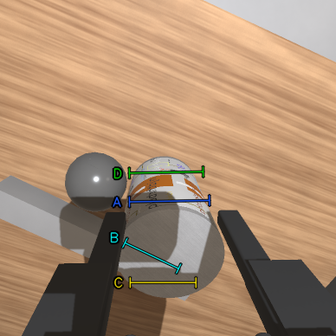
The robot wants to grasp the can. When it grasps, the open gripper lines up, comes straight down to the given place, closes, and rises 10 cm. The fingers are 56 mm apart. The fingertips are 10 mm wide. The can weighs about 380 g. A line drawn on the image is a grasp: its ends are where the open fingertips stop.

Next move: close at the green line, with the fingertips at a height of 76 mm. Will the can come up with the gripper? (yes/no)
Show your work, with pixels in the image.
Open fingertips: (129, 173) and (203, 171)
Way in: clear.
Between the pads: nothing. They close 6 mm to the side of it.
Answer: no
